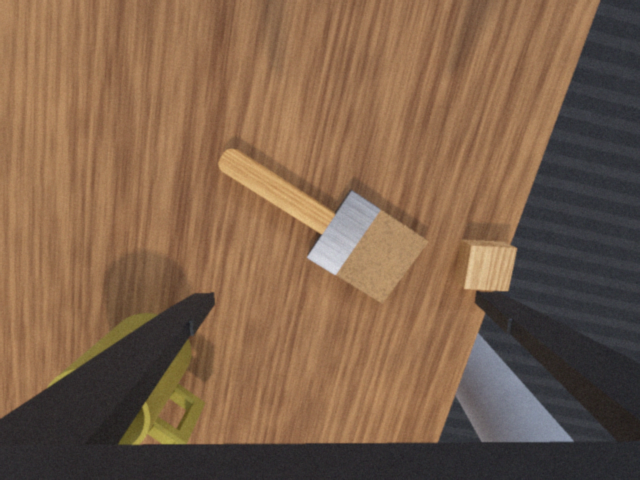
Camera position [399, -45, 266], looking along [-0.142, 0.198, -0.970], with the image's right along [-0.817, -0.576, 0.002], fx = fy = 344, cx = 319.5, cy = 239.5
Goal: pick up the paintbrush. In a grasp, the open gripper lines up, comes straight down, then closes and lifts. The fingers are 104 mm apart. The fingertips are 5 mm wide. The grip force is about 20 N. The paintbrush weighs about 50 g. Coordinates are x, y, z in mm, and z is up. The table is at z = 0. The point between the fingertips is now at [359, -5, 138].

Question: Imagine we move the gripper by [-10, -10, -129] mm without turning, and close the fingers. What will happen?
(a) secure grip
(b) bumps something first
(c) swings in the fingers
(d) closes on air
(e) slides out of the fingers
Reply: a

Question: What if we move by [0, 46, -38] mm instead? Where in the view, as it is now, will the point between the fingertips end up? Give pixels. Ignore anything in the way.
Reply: [288, 334]

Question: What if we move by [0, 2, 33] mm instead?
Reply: [349, 344]

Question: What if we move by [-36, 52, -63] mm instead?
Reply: [334, 350]

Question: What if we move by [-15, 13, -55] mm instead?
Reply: [345, 289]

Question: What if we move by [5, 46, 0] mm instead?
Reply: [272, 373]

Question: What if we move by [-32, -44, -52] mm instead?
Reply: [435, 226]

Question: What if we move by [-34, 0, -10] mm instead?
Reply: [405, 329]

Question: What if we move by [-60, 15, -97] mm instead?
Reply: [390, 303]
